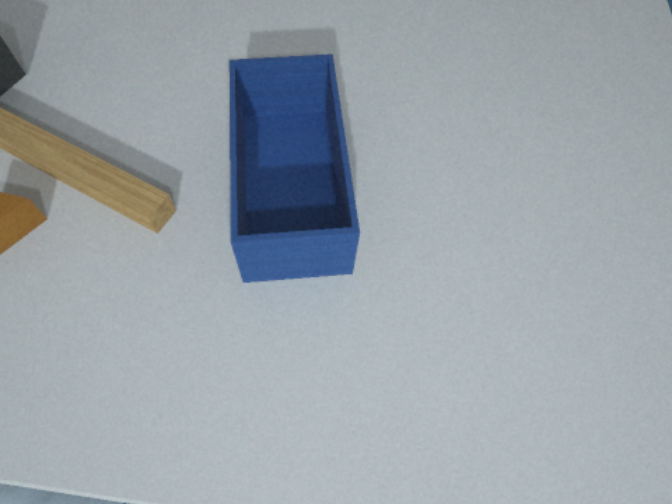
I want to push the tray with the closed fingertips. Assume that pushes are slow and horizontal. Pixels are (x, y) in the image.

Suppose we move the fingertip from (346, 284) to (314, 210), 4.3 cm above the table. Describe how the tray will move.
It slides along with almost no turn.
